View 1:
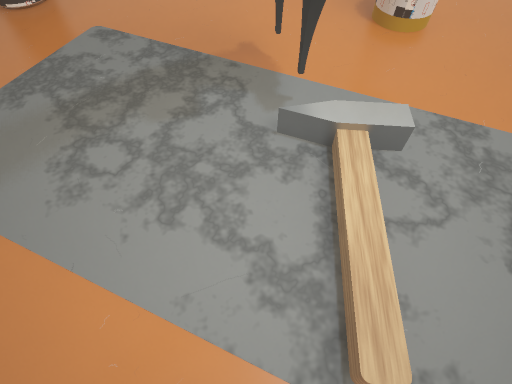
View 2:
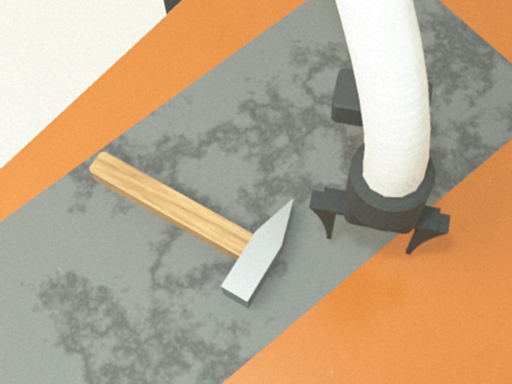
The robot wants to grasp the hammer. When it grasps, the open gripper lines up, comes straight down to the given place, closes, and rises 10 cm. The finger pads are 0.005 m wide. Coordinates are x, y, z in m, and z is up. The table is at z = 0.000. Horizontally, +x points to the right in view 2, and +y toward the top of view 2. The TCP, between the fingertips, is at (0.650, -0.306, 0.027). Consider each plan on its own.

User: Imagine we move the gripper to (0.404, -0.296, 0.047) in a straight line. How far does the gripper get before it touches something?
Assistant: All the way

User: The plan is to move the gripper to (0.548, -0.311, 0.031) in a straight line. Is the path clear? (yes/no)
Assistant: yes

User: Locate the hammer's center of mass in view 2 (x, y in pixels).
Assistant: (250, 253)
